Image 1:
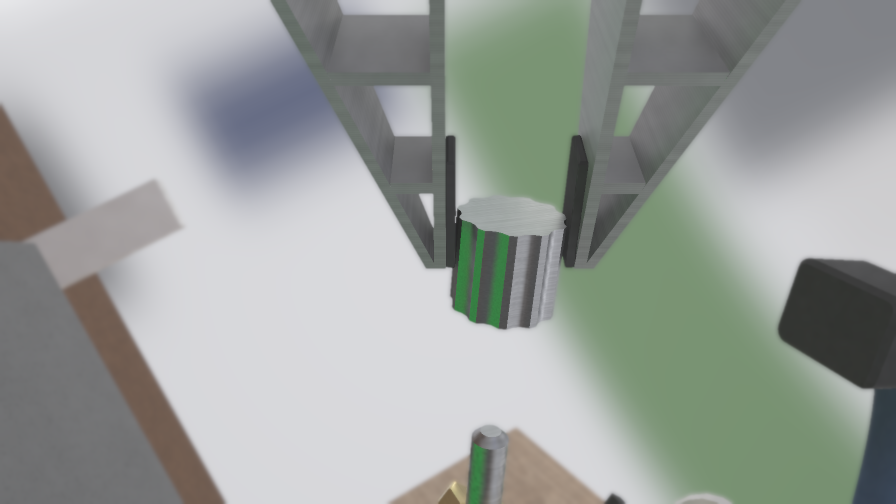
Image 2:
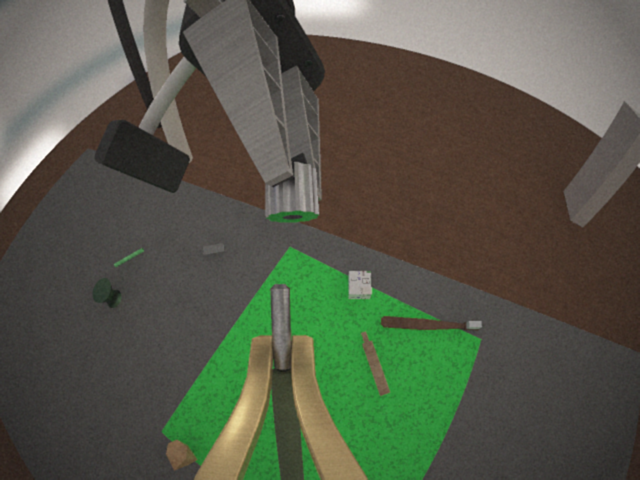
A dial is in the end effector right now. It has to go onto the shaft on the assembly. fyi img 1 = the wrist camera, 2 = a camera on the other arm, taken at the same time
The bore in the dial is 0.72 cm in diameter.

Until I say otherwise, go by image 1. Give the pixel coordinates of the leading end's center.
[502, 302]
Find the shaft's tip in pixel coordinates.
[490, 430]
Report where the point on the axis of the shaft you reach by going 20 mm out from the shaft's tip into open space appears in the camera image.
[500, 334]
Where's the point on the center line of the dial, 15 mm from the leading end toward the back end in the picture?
[511, 224]
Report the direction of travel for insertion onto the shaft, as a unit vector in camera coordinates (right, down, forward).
[-0.06, 0.92, 0.39]
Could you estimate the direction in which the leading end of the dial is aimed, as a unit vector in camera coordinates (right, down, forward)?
[-0.07, 0.91, 0.41]
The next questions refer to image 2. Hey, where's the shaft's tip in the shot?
[279, 284]
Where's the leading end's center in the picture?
[292, 217]
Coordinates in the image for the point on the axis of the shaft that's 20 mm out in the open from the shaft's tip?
[279, 228]
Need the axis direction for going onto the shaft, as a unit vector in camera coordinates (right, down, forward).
[0.03, 0.99, -0.14]
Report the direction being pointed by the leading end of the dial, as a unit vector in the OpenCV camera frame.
[0.06, 0.99, -0.13]
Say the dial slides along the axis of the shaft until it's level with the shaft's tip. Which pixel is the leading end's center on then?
[293, 284]
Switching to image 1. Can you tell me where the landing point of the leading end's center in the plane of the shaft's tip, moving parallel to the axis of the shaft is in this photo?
[491, 412]
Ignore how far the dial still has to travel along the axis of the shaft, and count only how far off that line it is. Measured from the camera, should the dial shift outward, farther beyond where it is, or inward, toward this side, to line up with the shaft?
Inward
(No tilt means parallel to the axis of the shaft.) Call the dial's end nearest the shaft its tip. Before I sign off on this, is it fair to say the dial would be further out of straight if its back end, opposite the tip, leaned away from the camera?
No
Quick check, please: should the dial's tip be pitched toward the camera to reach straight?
Yes
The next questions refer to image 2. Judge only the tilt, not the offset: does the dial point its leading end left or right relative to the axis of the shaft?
right
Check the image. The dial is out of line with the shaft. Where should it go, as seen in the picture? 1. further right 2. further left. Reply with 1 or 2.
2
